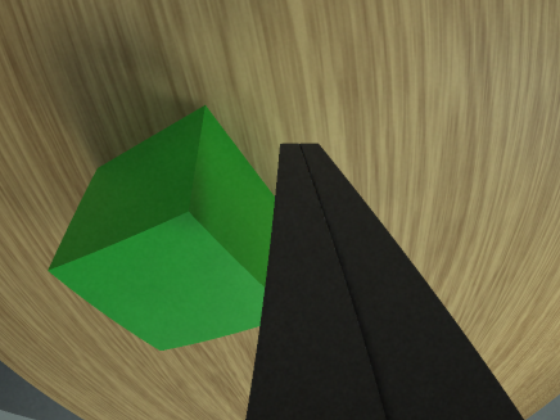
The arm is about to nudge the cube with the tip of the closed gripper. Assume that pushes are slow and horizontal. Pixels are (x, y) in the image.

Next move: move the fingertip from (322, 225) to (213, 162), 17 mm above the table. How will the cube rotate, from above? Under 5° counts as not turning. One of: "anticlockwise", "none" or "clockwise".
anticlockwise
